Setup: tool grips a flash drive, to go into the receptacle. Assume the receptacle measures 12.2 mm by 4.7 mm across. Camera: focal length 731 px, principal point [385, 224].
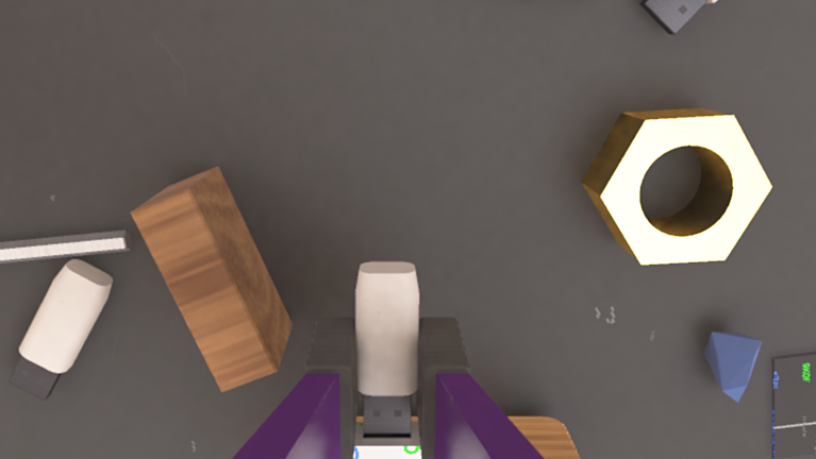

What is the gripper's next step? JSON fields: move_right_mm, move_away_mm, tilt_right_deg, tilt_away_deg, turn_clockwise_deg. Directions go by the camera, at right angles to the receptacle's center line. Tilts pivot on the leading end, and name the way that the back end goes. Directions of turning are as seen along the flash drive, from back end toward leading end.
{"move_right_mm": 0.0, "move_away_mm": 0.0, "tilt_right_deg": 0, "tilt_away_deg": 0, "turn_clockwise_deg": 0}
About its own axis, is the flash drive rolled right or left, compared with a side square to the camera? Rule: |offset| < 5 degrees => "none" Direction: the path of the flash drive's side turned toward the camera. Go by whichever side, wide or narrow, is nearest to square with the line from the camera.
none
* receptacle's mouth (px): [387, 433]
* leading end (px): [387, 429]
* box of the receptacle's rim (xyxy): [362, 428, 411, 438]
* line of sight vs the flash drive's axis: 60 degrees
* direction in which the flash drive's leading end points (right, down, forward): [0.00, 0.97, 0.25]
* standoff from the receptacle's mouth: 1.2 mm
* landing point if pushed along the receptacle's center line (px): [387, 433]
